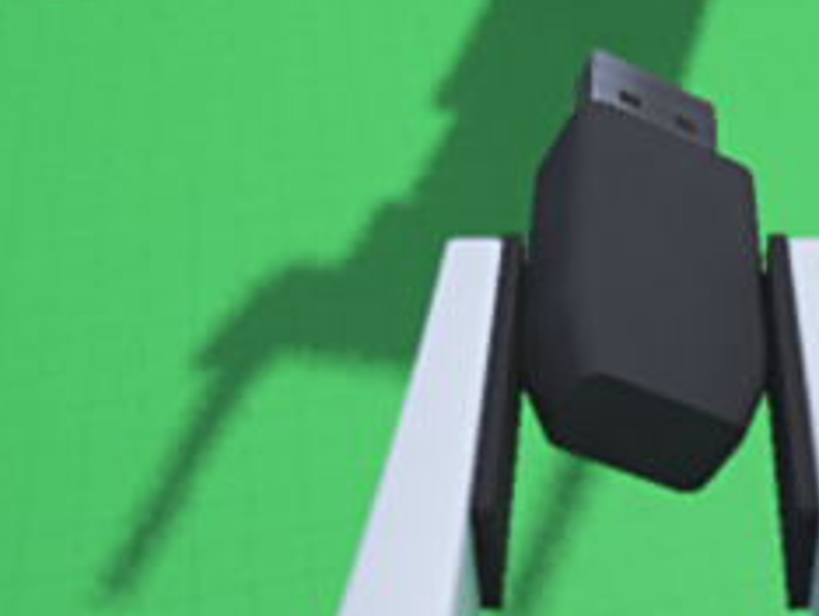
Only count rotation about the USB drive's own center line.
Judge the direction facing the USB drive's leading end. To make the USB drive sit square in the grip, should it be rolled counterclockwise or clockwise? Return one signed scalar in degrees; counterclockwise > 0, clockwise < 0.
-28
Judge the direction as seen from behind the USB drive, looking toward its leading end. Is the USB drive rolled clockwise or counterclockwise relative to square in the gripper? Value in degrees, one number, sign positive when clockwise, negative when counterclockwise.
+28
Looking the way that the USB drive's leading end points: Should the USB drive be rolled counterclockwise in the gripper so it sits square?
yes
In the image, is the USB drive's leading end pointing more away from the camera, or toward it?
away
